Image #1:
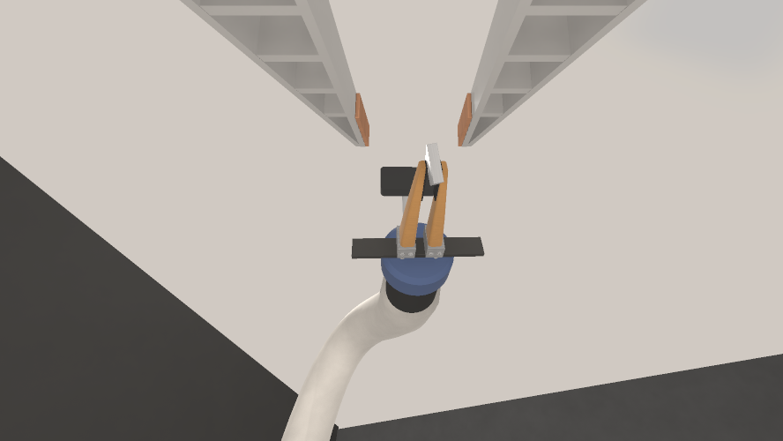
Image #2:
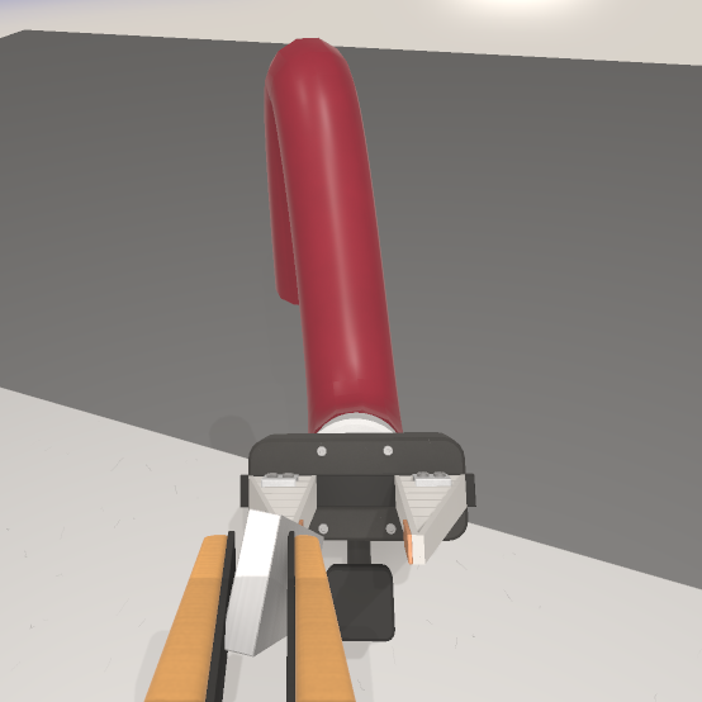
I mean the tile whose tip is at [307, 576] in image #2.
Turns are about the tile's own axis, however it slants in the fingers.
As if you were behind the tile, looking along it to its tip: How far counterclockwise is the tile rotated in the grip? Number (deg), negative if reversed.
-11
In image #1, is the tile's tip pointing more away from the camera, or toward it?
Toward
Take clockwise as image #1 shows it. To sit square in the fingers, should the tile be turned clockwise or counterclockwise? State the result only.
Clockwise
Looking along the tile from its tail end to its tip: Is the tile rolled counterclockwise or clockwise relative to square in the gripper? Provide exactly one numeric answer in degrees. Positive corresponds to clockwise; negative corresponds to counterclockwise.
+11
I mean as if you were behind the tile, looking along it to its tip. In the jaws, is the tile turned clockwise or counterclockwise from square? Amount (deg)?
11 degrees clockwise
